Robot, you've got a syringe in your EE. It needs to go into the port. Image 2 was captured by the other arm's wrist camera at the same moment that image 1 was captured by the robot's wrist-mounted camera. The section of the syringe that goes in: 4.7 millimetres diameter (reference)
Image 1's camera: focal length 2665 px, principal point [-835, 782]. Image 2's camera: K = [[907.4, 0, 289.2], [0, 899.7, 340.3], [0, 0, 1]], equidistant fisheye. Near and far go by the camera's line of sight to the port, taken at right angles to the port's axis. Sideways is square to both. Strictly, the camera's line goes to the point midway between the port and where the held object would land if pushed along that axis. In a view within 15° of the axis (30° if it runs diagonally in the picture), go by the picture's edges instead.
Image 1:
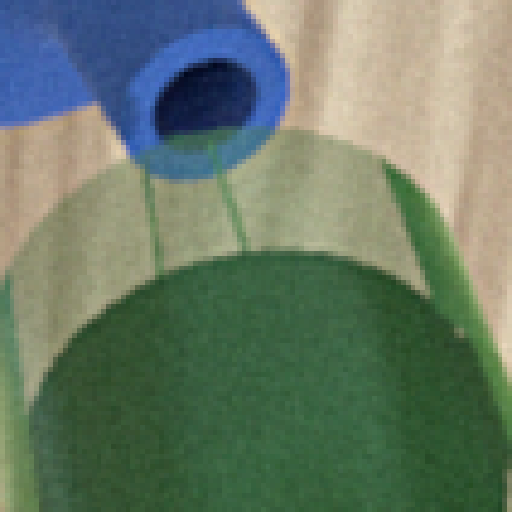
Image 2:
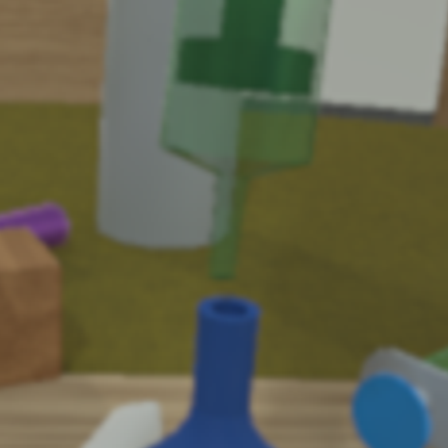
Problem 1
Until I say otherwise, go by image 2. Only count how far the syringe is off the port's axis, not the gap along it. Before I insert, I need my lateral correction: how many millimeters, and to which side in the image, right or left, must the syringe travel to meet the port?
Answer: 1 mm, right
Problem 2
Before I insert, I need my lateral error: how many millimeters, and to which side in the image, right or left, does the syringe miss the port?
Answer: 1 mm, left
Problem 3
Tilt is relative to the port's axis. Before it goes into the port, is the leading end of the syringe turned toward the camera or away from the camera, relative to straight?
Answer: toward
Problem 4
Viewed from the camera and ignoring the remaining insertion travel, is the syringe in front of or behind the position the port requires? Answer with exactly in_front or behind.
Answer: behind
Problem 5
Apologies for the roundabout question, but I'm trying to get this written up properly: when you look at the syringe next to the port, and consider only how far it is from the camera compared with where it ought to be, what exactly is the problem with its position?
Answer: It's too far from the camera
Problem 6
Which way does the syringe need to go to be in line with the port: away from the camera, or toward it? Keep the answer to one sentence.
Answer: It needs to go toward the camera.
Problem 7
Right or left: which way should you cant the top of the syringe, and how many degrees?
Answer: Left, 2 degrees
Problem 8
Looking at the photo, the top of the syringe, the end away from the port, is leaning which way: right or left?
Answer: right
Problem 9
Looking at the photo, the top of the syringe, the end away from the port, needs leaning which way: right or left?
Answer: left
